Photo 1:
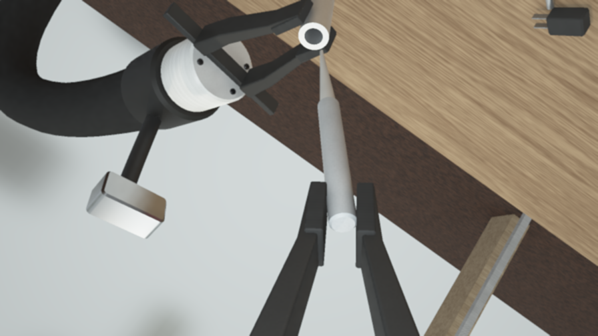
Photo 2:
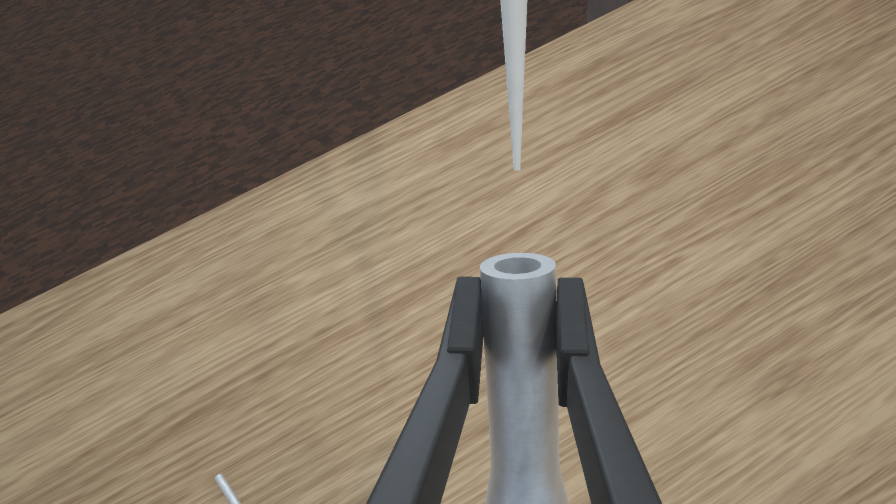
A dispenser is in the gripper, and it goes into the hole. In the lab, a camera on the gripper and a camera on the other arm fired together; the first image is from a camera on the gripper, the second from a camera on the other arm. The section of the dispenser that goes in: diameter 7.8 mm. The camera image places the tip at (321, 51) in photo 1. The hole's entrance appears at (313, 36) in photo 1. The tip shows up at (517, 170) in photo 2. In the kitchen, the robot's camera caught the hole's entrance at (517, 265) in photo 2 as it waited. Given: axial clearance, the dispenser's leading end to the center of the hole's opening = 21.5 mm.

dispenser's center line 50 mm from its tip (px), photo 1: (327, 101)
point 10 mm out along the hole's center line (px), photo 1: (311, 46)
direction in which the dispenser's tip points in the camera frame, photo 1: [-0.02, -0.68, 0.74]
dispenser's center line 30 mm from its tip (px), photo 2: (514, 42)
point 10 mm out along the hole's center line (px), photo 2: (516, 225)
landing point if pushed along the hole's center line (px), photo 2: (520, 253)
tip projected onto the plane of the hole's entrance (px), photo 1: (325, 30)
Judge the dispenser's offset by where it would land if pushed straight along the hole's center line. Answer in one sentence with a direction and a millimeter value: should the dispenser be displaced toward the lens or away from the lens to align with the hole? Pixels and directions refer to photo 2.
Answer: It should be displaced 8 mm toward the lens.
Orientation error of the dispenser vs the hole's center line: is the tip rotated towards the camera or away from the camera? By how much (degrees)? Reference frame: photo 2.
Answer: towards, 10.8 deg
